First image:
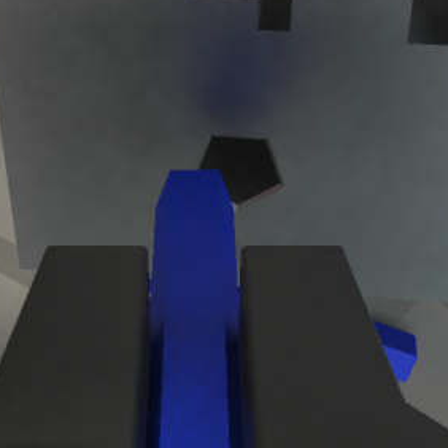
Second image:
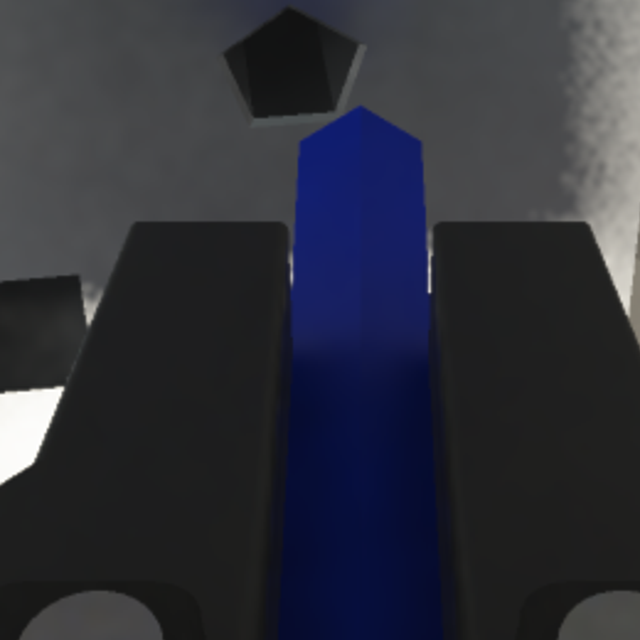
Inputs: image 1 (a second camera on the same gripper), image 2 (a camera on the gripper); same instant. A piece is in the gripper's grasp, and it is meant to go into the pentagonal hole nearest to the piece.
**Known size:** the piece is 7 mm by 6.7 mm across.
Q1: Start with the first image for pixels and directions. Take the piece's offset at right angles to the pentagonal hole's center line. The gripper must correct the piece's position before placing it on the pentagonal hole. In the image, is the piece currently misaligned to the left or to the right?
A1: To the left

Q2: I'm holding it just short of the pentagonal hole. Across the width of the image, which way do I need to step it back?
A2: To the right.

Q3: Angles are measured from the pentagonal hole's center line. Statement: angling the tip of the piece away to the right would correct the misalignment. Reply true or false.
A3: true

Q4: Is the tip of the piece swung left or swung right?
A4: It's swung left.

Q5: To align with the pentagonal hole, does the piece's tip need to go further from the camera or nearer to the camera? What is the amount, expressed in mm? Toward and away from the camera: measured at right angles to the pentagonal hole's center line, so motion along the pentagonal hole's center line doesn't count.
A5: further, 1 mm

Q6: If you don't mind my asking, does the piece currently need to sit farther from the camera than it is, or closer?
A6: farther
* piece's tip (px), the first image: [194, 195]
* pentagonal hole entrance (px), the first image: [237, 171]
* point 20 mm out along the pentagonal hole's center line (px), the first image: [213, 314]
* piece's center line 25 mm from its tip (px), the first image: [194, 410]
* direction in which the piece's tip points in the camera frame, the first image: [0.00, -0.56, 0.83]
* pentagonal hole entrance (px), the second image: [292, 71]
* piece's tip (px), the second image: [360, 153]
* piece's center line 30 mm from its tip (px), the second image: [360, 579]
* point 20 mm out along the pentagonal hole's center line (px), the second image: [330, 290]
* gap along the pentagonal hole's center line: 7 mm
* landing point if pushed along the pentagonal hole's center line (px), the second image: [346, 90]
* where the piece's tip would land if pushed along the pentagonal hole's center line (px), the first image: [203, 154]
